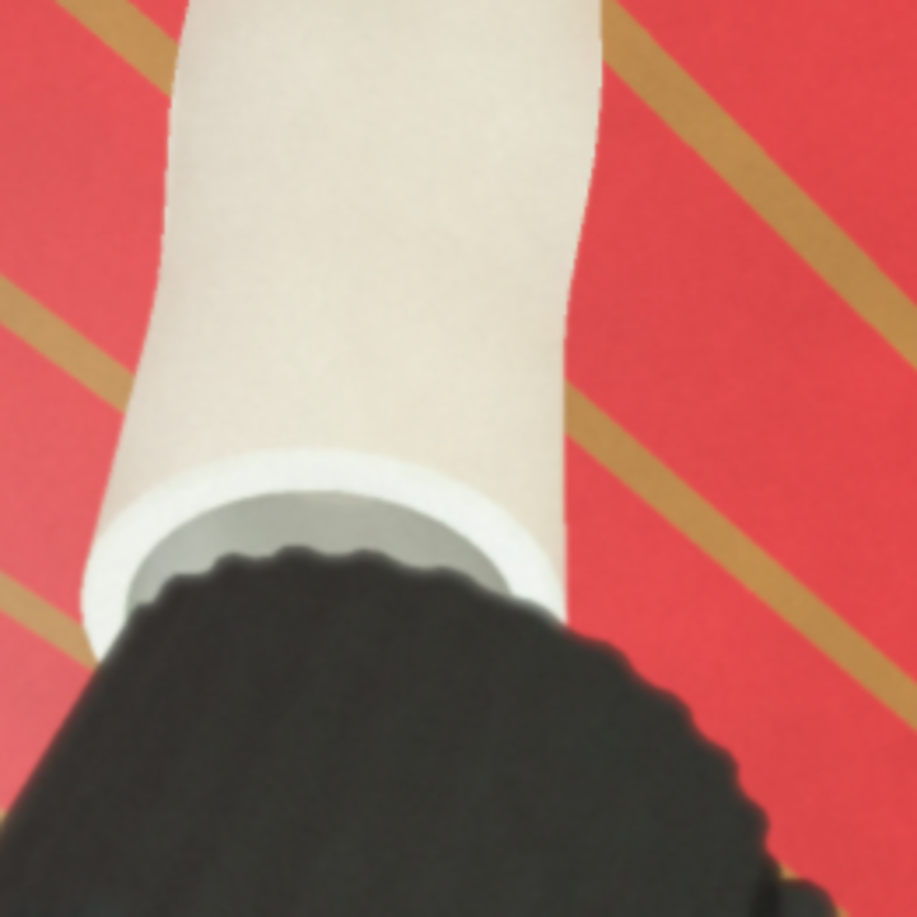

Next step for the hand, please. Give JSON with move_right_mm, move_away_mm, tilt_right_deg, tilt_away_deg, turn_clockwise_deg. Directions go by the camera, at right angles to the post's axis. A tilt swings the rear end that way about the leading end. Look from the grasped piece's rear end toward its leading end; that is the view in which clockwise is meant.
{"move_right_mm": -6.0, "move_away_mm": 7.0, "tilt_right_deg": 17, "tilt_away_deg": -2, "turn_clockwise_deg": 0}
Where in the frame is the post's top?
(323, 629)
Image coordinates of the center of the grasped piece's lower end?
(430, 804)
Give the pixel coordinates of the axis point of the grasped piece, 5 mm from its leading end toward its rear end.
(390, 902)
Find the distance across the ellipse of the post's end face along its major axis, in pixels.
464 px
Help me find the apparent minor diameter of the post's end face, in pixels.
306 px
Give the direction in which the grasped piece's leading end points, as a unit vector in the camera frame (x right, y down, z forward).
[0.29, -0.53, 0.79]
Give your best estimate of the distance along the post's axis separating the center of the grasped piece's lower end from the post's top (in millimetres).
15.2 mm
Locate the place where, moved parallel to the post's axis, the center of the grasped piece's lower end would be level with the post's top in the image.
(446, 547)
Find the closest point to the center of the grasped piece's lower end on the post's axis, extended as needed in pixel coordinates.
(291, 888)
